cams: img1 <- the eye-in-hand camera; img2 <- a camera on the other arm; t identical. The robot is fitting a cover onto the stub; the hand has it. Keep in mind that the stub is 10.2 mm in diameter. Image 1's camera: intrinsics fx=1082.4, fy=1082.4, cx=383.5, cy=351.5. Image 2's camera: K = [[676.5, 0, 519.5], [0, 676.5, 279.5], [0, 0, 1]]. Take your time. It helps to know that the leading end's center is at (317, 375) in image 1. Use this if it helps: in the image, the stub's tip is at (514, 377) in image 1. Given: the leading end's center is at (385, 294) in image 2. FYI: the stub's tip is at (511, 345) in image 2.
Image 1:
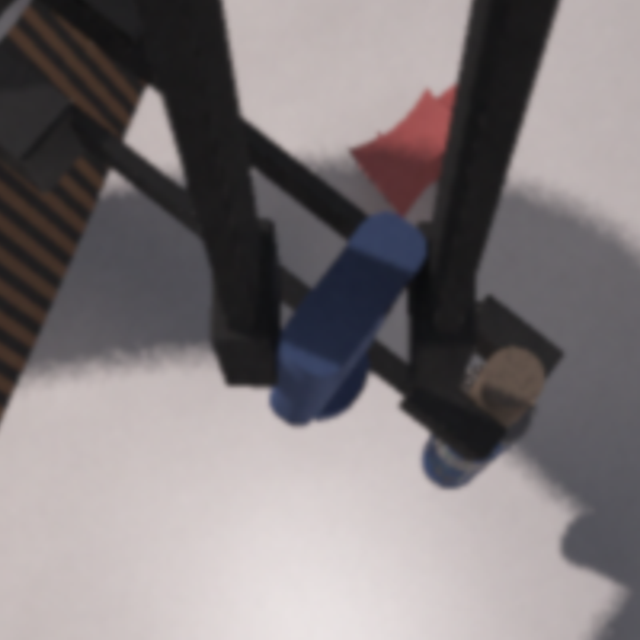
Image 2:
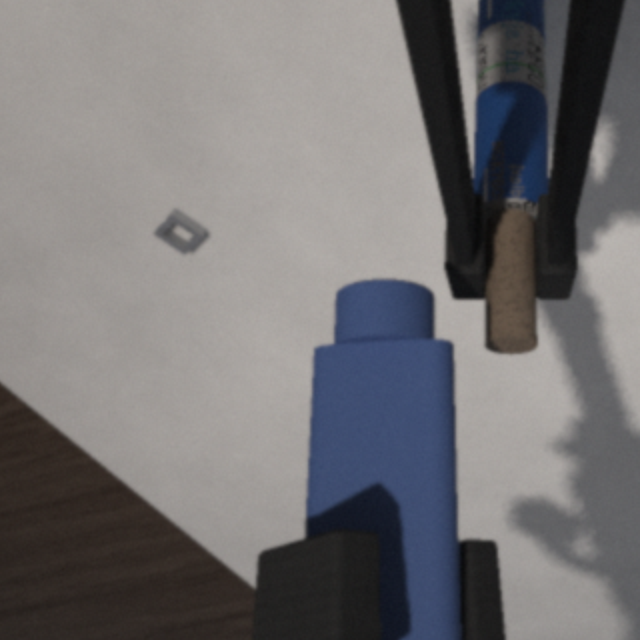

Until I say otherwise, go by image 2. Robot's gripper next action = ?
Tilt the cover's rear end 3 degrees left and 5 degrees toward the camera, pivoting on its leading end. Move the cover 22 mm right and 24 mm away from the camera. Then guide it straight on.
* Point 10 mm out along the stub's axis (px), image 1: (523, 366)
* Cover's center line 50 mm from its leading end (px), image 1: (347, 307)
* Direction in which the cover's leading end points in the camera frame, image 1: [-0.13, 0.18, 0.97]
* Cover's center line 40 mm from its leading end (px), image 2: (382, 572)
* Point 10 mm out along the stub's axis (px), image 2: (511, 396)
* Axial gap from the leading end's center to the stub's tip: 1 mm
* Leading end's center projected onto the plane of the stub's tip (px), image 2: (386, 289)
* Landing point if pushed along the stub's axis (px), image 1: (317, 377)
